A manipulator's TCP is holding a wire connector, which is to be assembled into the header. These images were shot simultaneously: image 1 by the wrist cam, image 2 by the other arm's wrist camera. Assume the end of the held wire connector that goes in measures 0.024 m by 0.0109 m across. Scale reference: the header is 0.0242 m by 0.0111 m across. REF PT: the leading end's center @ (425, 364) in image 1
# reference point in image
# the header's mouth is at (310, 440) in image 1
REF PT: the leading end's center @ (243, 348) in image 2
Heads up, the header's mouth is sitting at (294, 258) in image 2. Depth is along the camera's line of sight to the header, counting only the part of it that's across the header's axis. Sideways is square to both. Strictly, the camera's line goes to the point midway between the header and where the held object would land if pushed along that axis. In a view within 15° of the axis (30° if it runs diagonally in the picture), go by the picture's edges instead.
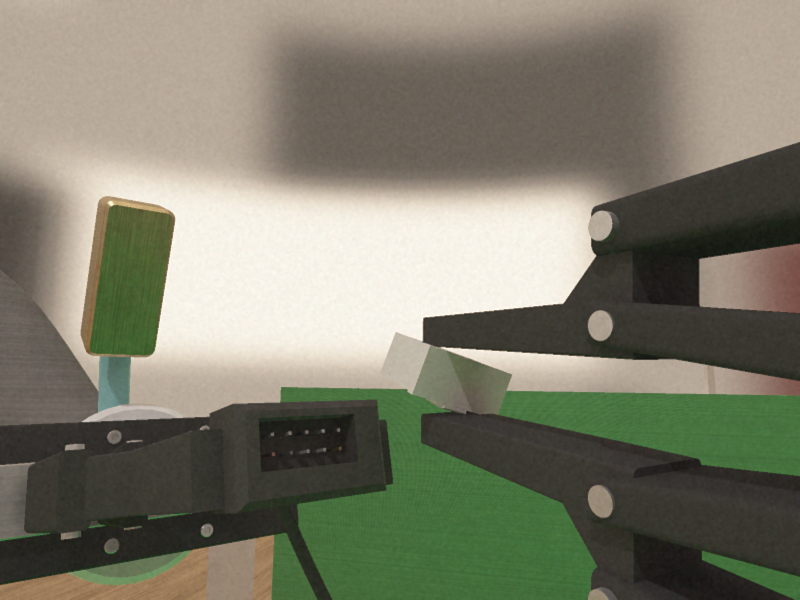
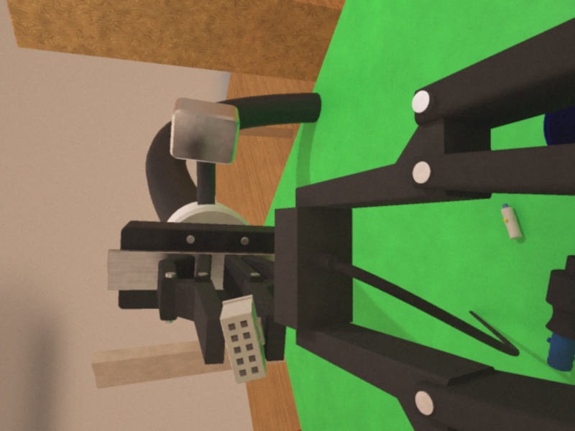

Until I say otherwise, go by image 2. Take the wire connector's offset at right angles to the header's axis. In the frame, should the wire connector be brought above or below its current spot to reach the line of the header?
Above

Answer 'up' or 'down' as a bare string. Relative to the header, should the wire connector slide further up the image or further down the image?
up

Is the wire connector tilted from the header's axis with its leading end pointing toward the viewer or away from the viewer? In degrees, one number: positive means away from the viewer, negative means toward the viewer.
-23

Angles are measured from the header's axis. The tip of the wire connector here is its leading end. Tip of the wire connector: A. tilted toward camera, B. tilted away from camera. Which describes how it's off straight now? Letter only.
A

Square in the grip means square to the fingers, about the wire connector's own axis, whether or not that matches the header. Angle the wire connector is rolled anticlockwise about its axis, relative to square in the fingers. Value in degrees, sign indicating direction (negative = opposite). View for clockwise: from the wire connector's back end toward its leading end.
-16

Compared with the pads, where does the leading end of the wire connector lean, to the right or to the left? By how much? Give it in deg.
Left, 11°

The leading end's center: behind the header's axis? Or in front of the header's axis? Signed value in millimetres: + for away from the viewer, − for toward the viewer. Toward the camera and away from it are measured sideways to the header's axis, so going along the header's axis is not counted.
-5

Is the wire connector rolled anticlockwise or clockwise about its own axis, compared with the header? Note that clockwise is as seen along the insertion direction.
Clockwise

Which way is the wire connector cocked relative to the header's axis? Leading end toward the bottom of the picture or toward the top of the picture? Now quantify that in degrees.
Down, 16°

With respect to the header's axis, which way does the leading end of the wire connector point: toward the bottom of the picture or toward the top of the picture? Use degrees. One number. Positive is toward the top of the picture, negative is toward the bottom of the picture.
-16

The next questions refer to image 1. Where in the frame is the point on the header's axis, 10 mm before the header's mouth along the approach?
(333, 435)

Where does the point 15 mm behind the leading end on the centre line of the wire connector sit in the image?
(459, 381)

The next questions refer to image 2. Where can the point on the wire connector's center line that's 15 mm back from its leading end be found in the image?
(244, 331)

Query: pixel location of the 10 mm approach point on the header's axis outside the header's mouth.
(279, 256)

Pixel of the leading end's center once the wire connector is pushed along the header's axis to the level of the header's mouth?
(252, 353)

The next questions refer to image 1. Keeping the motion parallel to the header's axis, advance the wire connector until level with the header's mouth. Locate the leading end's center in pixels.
(408, 370)

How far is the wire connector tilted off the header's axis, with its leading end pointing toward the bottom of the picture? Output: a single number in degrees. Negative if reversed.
-24

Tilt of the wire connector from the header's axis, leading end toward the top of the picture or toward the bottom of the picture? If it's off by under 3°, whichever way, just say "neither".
Up

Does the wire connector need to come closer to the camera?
Yes.
